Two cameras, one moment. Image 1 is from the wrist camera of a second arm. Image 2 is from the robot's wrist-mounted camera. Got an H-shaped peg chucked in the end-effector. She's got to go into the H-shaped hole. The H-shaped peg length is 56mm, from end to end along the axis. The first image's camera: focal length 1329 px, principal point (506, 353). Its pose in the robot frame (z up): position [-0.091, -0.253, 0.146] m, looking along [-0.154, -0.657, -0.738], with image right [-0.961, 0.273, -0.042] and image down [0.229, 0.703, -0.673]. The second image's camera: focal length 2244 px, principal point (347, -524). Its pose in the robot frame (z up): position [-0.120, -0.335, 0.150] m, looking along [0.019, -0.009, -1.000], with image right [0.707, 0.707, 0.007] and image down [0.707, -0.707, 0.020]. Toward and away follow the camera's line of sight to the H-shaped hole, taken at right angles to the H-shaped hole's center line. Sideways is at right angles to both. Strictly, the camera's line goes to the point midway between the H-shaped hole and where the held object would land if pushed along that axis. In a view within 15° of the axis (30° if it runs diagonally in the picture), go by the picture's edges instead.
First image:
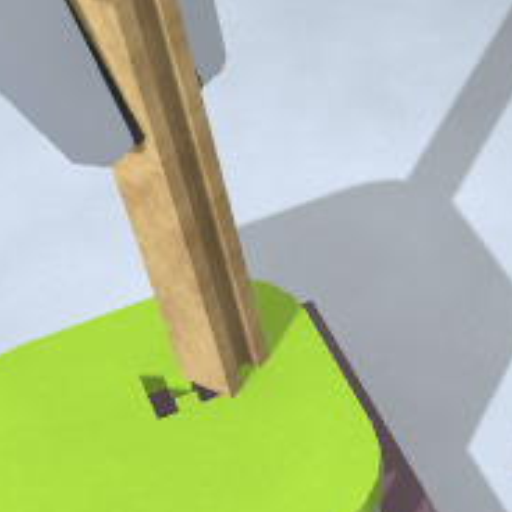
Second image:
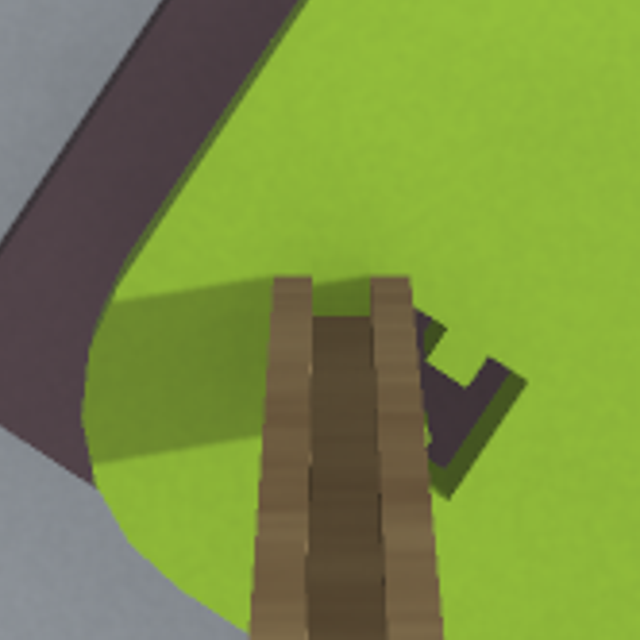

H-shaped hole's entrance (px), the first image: (180, 384)
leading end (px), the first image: (226, 366)
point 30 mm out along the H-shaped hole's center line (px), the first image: (118, 202)
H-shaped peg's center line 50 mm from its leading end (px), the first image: (124, 26)
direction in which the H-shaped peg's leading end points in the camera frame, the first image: [0.04, 0.67, 0.74]
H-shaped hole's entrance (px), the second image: (427, 402)
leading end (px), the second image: (341, 344)
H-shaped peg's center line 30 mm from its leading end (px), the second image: (345, 623)
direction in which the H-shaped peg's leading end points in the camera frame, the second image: [-0.01, -0.02, 1.00]
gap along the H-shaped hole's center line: 0 mm
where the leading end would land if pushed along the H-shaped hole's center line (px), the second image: (341, 343)
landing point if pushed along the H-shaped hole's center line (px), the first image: (226, 367)
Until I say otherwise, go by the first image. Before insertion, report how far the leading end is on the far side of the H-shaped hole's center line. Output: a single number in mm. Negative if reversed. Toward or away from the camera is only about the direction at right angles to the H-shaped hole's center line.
0
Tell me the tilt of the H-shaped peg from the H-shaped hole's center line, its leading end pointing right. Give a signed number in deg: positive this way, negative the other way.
0
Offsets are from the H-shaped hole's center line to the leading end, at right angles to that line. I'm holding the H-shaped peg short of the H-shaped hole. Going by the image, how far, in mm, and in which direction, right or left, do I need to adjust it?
6 mm, left
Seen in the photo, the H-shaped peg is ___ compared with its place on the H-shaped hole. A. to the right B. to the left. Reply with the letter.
A
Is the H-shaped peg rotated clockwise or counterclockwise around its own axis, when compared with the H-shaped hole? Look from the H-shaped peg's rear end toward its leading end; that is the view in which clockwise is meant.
counterclockwise
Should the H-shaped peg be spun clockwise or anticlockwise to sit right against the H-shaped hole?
clockwise
